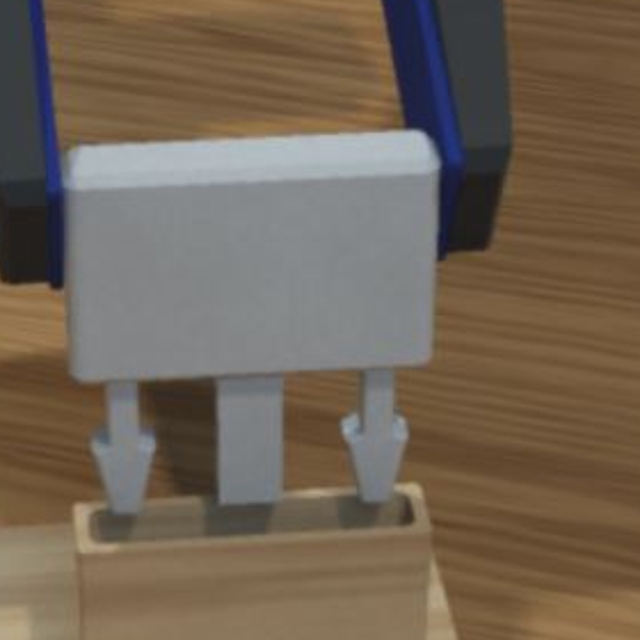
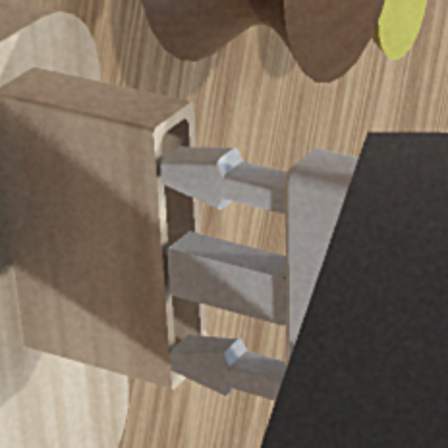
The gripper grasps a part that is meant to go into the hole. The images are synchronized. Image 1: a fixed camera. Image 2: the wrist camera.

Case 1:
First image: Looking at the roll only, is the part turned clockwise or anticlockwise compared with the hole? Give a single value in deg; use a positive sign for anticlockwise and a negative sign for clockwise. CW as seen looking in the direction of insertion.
-1.5
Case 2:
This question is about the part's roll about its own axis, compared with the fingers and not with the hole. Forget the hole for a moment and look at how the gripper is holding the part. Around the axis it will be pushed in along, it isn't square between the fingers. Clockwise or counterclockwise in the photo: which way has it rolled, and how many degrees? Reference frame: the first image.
clockwise, 2.9 degrees
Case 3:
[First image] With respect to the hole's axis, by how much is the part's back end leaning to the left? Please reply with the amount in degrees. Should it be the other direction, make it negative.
0.3
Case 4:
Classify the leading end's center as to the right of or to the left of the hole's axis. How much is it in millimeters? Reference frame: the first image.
0.2 mm left
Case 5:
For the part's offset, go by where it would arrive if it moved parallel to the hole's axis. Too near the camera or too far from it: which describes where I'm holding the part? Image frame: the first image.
Too far from it.
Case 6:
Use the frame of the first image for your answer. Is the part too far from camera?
Yes
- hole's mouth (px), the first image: (250, 517)
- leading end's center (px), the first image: (249, 494)
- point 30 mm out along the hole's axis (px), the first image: (251, 263)
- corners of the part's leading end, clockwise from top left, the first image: (108, 487), (385, 474), (391, 500), (110, 513)
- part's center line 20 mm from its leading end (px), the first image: (248, 328)
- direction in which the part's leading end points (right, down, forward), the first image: [0.04, 0.82, 0.57]
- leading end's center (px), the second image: (176, 262)
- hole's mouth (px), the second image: (182, 250)
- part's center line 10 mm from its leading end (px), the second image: (250, 281)
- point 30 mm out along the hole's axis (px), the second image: (409, 308)
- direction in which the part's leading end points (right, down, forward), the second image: [-0.92, -0.24, 0.32]
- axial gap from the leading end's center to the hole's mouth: 0.9 mm
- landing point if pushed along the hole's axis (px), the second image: (169, 260)
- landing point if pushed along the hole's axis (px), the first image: (249, 501)
